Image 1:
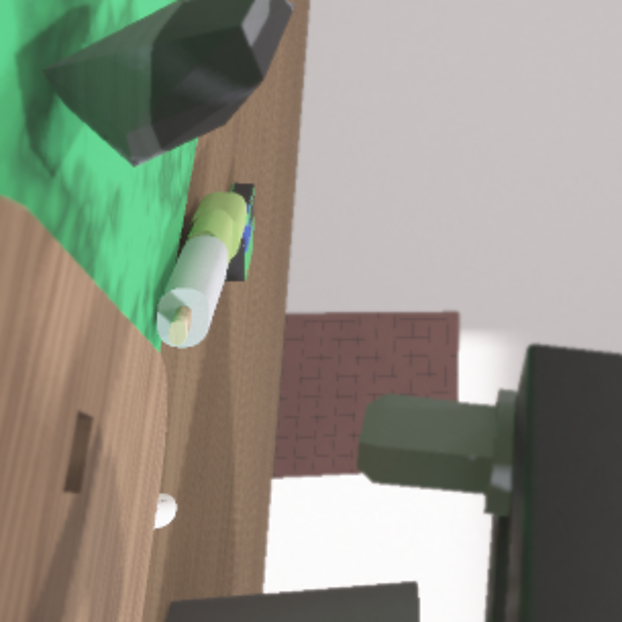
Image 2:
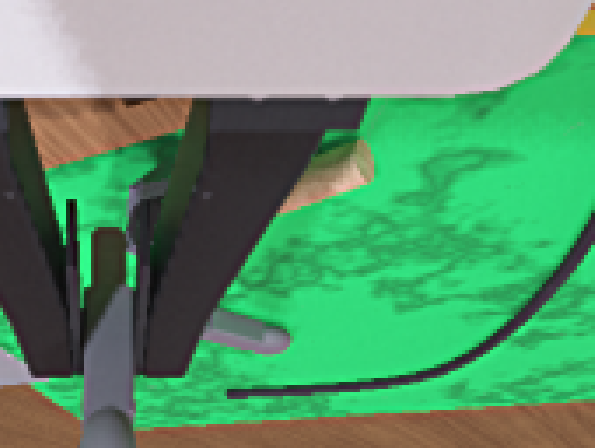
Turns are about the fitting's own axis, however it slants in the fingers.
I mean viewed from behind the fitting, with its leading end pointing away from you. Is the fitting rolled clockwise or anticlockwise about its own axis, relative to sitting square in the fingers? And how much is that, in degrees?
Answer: clockwise, 2.1°
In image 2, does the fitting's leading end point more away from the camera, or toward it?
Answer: away
